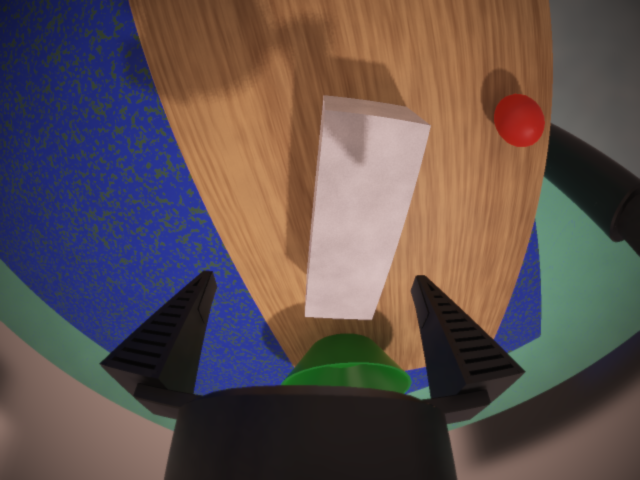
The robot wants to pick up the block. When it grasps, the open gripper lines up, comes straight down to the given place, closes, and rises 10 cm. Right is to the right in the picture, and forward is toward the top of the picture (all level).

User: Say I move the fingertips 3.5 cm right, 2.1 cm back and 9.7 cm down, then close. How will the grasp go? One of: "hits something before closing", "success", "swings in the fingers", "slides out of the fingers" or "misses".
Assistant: success

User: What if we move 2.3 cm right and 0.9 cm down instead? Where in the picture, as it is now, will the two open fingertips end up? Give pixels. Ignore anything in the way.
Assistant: [265, 266] and [449, 268]

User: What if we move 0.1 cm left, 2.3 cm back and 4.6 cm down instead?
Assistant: [240, 252] and [385, 255]

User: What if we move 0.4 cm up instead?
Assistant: [213, 285] and [414, 289]

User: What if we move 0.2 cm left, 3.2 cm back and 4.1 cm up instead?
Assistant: [209, 390] and [408, 394]

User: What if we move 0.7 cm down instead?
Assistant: [218, 269] and [409, 273]

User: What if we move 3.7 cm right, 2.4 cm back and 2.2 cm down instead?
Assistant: [298, 282] and [452, 282]

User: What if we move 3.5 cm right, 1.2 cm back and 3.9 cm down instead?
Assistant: [296, 245] and [446, 248]

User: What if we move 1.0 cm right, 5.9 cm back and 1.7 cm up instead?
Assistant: [251, 373] and [410, 372]
